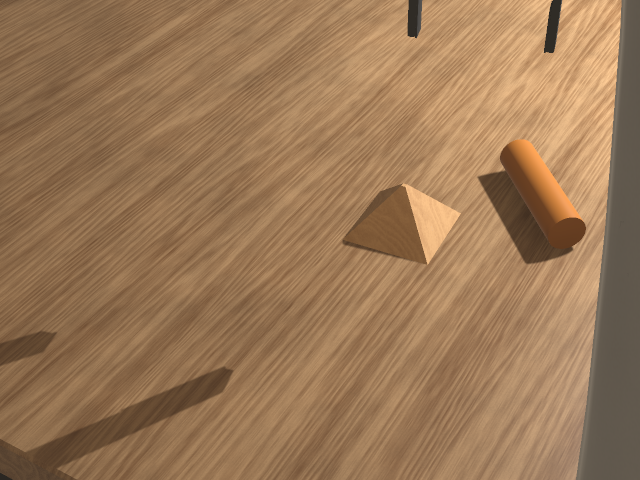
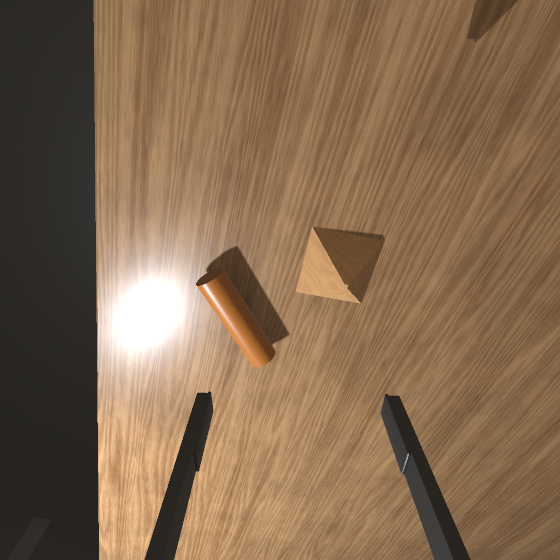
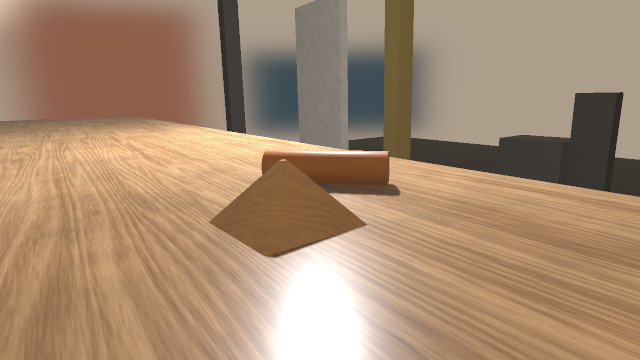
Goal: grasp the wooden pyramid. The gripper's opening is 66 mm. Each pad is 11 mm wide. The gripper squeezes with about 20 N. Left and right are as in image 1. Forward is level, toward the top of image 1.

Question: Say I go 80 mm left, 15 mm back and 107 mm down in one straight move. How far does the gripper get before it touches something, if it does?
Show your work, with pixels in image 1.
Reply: Path of the gripper's tip: (480, 40) to (331, 222)
Height above the table: 132 mm to 25 mm
Nothing is in the way.
Answer: All the way
